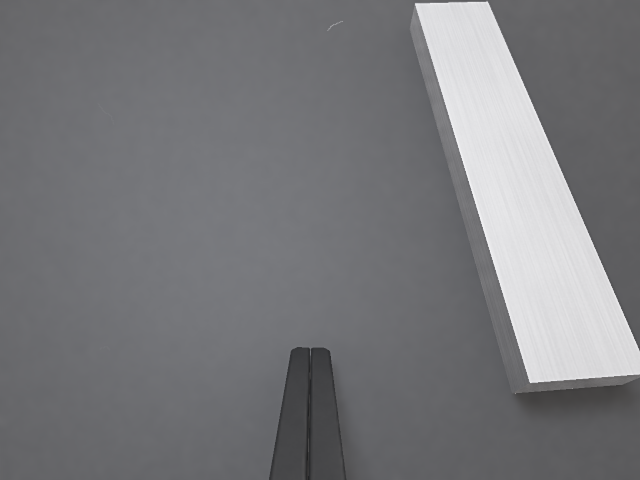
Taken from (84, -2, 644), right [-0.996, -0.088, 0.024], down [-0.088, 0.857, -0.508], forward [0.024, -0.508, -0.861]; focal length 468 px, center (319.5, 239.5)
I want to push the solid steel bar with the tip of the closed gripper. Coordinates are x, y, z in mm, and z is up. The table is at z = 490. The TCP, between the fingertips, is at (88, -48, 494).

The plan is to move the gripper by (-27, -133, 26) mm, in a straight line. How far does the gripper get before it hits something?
All the way

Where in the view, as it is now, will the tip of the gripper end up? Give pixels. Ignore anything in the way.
(405, 30)

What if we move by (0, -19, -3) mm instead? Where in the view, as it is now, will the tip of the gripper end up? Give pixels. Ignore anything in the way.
(315, 303)

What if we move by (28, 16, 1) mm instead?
(216, 394)

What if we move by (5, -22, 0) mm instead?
(303, 288)
